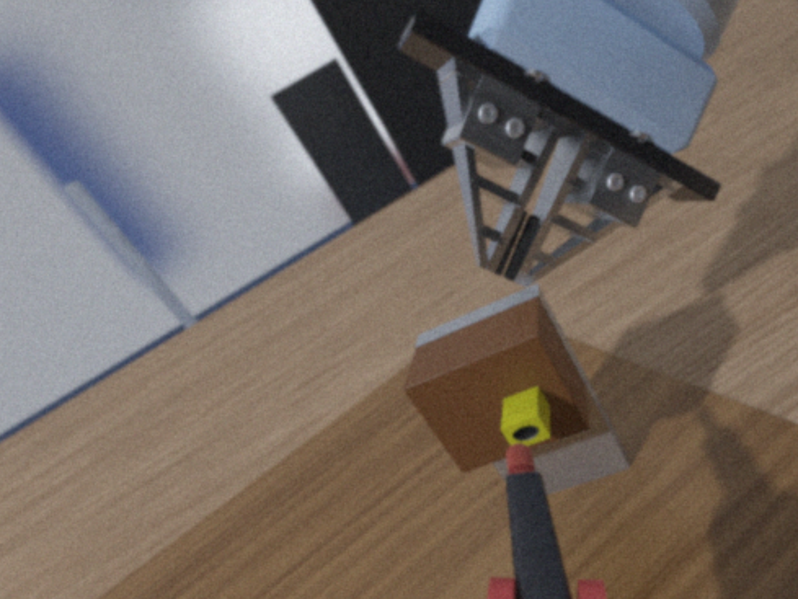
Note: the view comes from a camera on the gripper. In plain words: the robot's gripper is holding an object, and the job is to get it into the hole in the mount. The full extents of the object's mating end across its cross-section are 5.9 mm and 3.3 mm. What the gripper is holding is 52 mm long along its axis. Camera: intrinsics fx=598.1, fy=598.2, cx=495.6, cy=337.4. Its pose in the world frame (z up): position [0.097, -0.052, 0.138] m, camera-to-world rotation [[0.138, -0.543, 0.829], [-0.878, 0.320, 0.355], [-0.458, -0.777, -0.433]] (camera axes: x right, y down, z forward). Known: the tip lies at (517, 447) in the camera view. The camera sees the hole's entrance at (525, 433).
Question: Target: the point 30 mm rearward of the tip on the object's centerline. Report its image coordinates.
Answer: (534, 549)

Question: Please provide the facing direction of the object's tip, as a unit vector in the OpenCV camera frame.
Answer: [-0.08, -0.48, 0.87]

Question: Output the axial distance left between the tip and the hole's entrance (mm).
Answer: 9.1 mm

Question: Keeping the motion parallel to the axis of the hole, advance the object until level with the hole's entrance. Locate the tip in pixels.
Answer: (518, 422)

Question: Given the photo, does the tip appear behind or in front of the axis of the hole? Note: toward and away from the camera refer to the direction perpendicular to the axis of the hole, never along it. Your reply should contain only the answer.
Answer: in front

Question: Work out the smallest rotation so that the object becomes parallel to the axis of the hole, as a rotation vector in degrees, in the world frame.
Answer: [0, 2, -8]

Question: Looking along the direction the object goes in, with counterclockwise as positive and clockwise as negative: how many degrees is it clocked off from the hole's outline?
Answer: -24°

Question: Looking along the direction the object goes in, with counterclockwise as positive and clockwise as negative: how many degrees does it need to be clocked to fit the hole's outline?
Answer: 24°

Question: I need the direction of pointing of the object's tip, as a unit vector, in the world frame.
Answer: [0.97, 0.22, 0.03]

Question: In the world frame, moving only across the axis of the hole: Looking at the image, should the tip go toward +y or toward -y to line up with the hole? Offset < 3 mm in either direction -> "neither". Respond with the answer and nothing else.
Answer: neither

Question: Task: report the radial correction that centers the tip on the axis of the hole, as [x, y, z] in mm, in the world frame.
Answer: [0.0, 0.0, -3.8]

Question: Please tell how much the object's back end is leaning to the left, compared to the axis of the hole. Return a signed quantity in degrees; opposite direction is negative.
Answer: -8

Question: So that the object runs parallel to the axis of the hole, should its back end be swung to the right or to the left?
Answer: left

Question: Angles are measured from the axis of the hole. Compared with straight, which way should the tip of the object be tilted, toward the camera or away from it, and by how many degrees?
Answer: Toward the camera, 2°

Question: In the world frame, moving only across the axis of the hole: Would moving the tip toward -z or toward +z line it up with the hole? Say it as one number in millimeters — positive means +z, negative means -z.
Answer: -3.8
